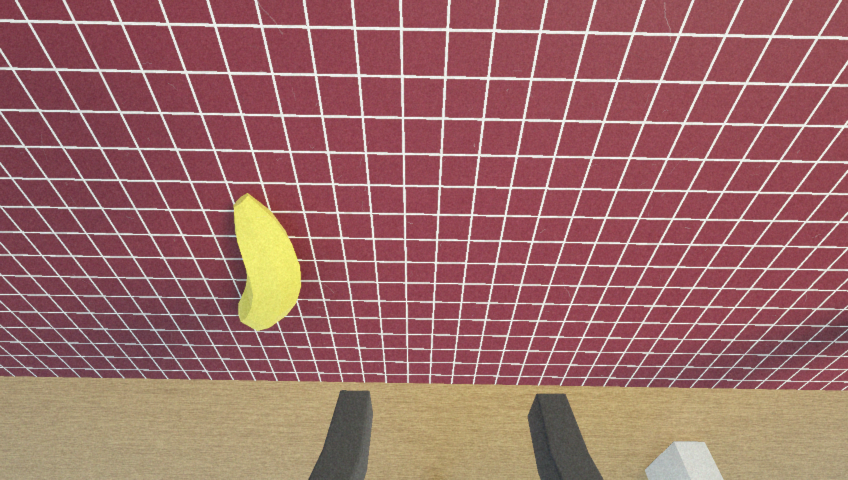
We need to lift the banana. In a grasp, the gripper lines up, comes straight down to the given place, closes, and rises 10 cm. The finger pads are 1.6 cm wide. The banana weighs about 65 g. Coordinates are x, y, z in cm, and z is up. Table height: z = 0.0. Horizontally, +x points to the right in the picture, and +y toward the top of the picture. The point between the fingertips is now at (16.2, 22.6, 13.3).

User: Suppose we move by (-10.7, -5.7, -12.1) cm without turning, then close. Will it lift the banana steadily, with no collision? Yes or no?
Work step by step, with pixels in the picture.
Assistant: Open fingertips: (233, 263) and (312, 264)
Their height above the table: 1.2 cm
Way in: clear.
The fingers overlap it by 1.8 cm from their tips.
Width at the pads: 3.5 cm
Once gripped, the pads press on it about 5° from head-on.
Weight: about 65 g
Center of mass: (266, 278), 1.4 cm horizontally from the middle of where it's gripped
The pads can hold that.
Answer: Yes

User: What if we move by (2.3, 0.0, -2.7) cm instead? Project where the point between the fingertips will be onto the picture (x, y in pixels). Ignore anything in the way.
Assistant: (509, 333)

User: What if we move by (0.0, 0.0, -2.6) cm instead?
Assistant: (448, 335)

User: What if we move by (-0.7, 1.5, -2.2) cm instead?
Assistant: (431, 321)

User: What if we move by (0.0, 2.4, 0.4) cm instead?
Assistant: (456, 376)

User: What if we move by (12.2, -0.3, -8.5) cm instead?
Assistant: (697, 238)

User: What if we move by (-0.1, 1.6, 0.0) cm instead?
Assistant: (450, 378)
